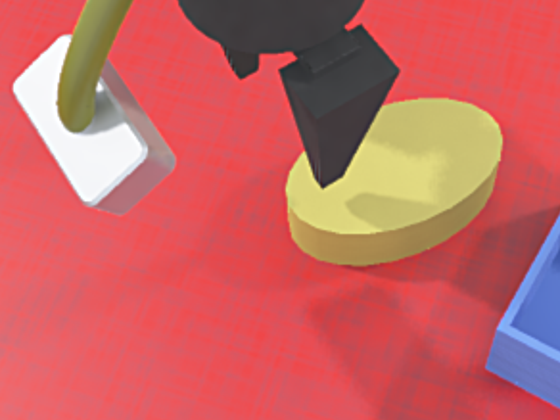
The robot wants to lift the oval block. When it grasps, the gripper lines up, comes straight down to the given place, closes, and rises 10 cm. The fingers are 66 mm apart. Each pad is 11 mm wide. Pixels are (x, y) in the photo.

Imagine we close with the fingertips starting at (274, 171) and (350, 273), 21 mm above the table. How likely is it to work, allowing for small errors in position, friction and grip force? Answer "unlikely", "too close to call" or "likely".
too close to call
